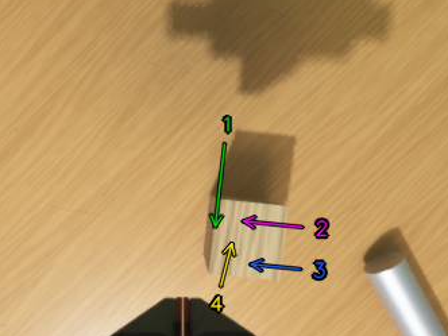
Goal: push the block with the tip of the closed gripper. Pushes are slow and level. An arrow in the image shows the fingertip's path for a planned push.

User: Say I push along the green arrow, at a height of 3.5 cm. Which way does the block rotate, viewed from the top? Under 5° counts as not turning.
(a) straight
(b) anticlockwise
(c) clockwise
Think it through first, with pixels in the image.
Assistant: The push goes from (224, 143) to (215, 226).
In the image, it goes mostly down.
The center of mass is at (240, 233).
The push's line passes left of the center of mass.
Pushing down, left of the center of mass, turns it counterclockwise.
Answer: b
